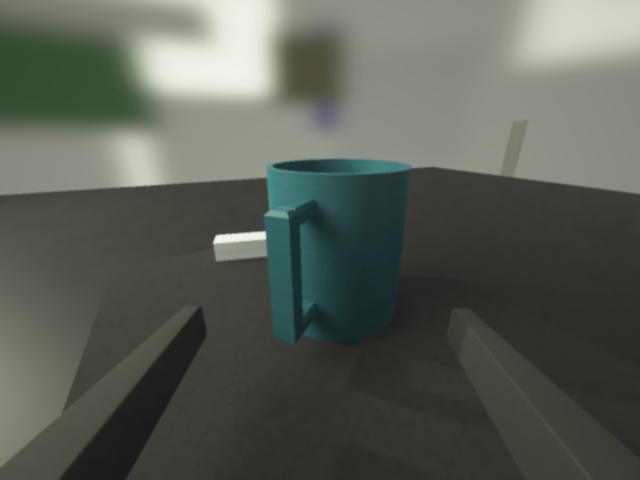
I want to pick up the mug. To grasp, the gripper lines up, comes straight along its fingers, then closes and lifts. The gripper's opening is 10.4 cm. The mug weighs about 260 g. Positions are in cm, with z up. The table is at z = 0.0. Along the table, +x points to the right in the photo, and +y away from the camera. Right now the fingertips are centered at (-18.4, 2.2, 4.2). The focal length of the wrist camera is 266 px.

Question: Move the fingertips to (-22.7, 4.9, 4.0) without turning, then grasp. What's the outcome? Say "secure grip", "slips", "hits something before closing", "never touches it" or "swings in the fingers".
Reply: secure grip
